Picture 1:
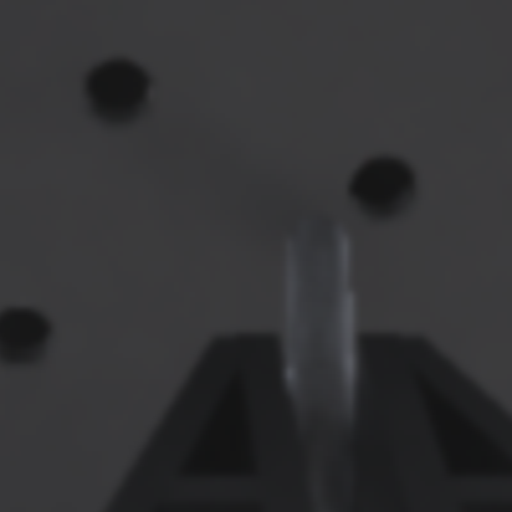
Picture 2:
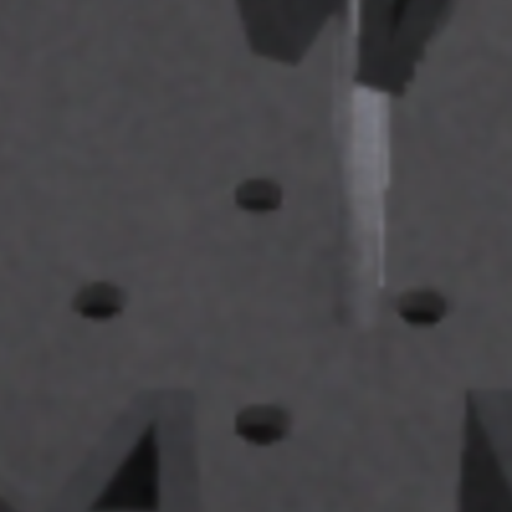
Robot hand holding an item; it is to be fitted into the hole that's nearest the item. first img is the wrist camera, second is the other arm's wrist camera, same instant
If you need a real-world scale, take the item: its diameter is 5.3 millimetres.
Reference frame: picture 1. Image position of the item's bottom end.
[318, 243]
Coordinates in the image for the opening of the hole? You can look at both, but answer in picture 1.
[382, 189]
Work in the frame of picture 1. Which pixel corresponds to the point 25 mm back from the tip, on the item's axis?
[320, 357]
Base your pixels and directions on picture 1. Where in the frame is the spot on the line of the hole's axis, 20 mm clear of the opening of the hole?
[408, 275]
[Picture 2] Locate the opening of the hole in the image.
[421, 303]
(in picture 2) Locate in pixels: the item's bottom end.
[358, 315]
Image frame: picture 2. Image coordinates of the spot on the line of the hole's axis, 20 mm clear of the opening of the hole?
[440, 172]
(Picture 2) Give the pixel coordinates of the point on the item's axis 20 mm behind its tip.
[360, 179]
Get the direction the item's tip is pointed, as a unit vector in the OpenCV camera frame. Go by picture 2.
[0.07, 0.67, 0.74]
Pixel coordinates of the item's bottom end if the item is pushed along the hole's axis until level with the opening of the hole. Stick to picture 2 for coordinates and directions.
[358, 317]
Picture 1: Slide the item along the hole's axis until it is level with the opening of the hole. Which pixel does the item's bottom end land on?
[318, 241]
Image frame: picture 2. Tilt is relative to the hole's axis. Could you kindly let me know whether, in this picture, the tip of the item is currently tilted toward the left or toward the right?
The tip is tilted toward the right.
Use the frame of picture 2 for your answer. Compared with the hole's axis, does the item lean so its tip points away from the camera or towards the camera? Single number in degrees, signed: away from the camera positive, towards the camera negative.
-1.3
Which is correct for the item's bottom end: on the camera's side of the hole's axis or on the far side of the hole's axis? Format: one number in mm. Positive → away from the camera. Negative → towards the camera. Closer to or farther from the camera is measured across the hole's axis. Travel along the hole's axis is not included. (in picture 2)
-3
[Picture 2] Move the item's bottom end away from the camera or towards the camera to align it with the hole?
Away
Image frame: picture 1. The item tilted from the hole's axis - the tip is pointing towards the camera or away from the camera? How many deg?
1.3 degrees away
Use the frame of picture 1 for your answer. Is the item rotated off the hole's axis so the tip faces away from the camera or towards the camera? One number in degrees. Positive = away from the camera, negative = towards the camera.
1.3
